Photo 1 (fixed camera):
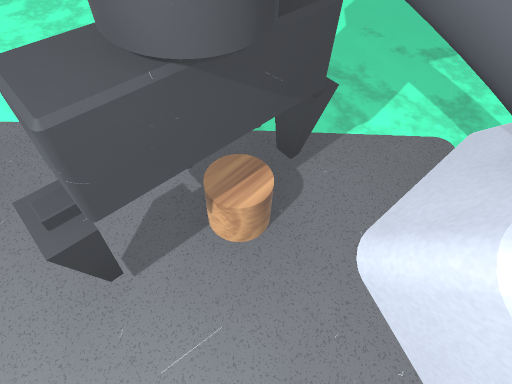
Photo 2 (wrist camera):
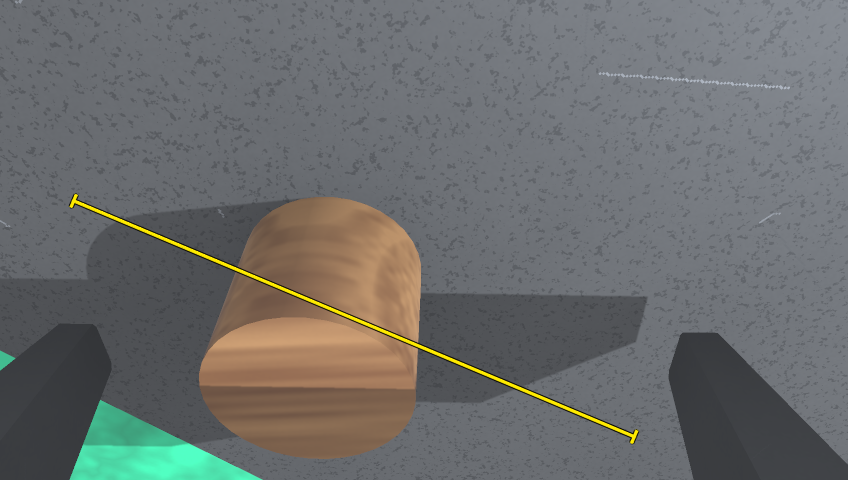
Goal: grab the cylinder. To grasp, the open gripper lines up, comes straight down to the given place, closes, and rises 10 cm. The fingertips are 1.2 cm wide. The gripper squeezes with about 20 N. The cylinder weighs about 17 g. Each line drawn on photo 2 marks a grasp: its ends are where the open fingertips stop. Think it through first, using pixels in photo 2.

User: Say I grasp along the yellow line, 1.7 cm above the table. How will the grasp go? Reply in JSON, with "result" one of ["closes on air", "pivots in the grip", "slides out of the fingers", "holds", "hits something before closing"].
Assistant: Open fingertips: (73, 200) and (634, 436)
Way in: clear.
The fingers overlap it by 1.3 cm from their tips.
Width at the pads: 3.3 cm
Once gripped, the pads press on it head-on.
Weight: about 17 g
Center of mass: (322, 326), 0.6 cm horizontally from the middle of where it's gripped
The pads can hold that.
Answer: {"result": "holds"}
